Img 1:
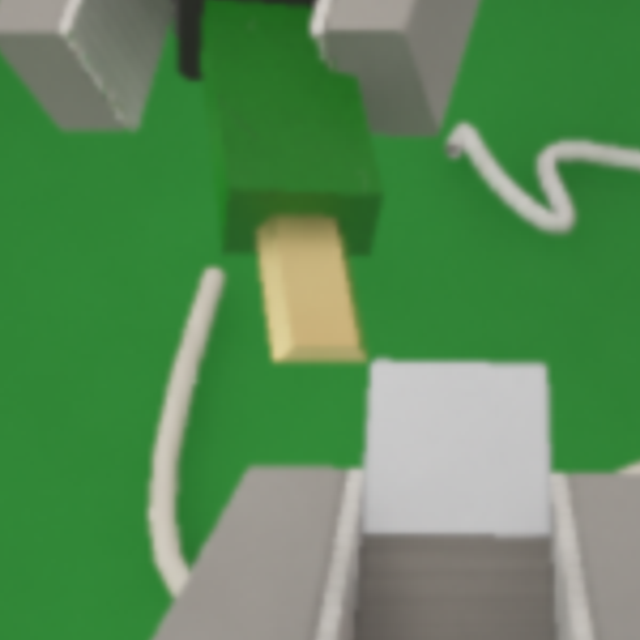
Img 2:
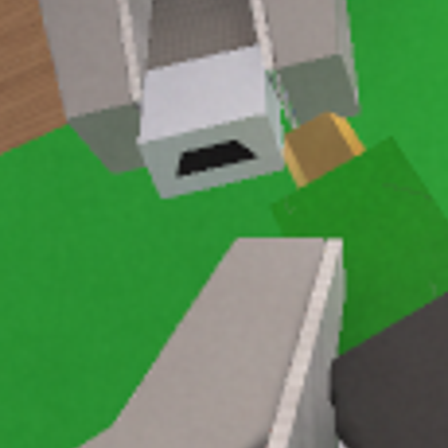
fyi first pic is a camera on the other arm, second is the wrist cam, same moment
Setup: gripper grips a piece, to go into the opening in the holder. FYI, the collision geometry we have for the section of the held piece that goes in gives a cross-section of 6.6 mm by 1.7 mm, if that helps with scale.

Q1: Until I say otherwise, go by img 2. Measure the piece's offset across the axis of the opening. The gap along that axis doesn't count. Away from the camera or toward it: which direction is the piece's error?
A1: Toward the camera.
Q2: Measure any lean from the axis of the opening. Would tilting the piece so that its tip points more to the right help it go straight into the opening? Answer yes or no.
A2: yes
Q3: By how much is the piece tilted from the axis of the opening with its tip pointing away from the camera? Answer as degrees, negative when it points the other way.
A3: 3
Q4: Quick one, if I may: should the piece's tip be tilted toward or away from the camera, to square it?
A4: Toward
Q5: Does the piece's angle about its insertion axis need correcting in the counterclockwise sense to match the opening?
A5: No.
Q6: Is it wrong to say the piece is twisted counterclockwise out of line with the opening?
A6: No
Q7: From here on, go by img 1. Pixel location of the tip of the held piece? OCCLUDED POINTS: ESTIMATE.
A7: (323, 353)
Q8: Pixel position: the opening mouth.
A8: (458, 392)
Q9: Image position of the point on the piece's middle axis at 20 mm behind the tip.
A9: (291, 155)
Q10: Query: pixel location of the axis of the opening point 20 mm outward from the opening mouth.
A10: (462, 192)
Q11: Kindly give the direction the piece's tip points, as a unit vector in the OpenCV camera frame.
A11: [0.21, 0.82, -0.54]
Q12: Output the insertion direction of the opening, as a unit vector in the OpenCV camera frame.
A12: [0.01, 0.82, -0.57]
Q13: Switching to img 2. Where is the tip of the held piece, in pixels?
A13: (309, 129)
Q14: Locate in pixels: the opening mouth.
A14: (213, 156)
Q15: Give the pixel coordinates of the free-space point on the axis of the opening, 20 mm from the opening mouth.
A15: (212, 294)
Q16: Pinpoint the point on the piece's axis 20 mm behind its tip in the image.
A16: (375, 247)
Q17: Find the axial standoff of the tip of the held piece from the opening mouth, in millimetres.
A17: 2
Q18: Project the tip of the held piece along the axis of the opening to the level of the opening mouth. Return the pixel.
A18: (308, 118)
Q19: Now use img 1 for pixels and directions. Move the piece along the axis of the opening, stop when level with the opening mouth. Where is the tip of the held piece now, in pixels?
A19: (321, 375)
